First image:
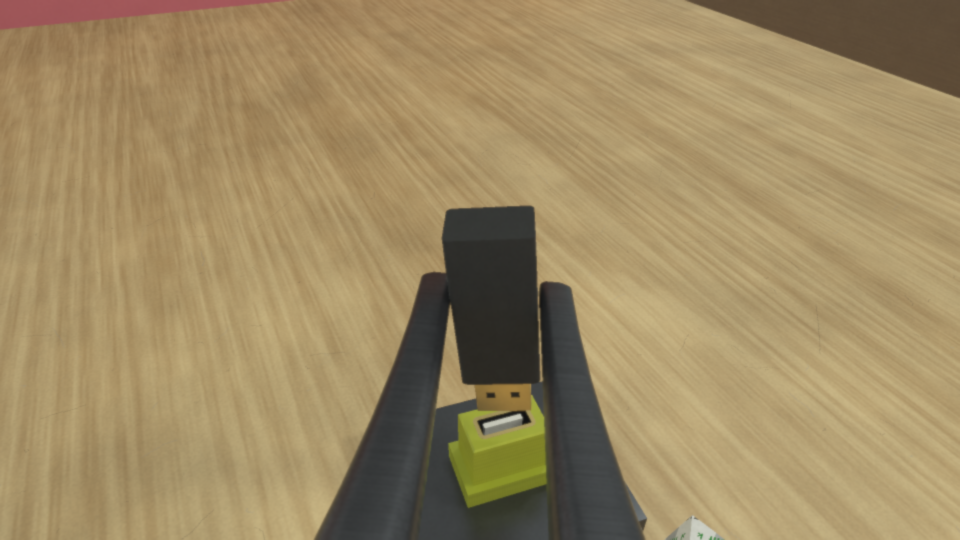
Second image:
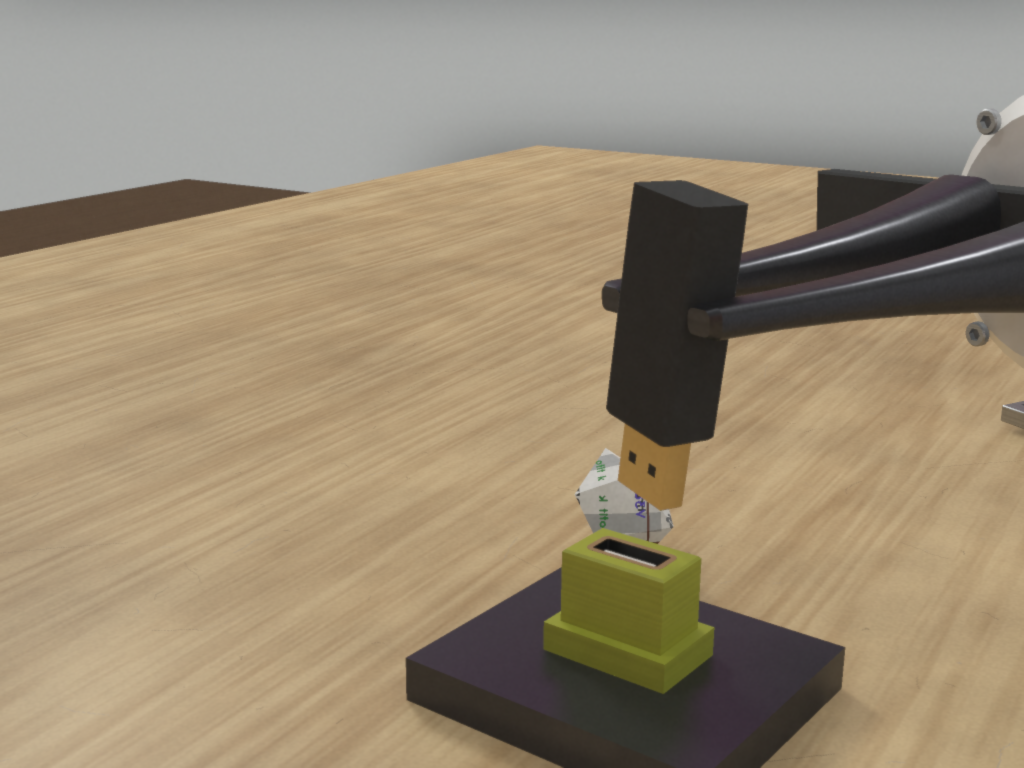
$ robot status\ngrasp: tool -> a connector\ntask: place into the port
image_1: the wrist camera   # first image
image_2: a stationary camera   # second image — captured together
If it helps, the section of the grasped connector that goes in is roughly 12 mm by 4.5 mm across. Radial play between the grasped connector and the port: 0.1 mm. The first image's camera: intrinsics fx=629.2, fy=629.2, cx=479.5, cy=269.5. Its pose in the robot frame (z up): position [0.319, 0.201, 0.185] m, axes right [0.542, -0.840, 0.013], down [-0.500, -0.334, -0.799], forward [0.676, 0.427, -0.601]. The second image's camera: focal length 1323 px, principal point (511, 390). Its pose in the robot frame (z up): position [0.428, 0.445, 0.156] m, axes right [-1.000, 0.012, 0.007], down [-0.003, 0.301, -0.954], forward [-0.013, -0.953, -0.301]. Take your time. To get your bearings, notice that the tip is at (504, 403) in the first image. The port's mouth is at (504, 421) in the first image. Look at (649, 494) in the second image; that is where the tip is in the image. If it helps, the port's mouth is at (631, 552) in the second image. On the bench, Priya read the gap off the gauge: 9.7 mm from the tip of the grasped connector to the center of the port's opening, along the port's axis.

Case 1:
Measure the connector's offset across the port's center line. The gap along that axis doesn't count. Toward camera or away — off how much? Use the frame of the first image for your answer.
3 mm toward the camera.

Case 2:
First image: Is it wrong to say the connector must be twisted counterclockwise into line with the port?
No

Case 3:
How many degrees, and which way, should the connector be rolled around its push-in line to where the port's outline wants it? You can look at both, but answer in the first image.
22° counterclockwise.

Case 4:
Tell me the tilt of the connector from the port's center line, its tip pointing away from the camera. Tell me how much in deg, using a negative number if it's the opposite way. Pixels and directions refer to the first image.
2

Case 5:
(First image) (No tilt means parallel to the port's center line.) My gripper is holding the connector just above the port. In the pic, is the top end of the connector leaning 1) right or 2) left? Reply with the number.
2
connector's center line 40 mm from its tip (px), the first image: (492, 264)
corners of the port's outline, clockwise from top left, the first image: (476, 420), (524, 407), (532, 422), (483, 436)
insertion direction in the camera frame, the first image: [-0.01, 0.80, 0.60]
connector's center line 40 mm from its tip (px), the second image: (681, 254)
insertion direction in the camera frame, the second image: [-0.01, 0.95, 0.30]
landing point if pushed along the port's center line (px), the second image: (646, 549)
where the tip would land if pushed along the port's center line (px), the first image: (503, 431)
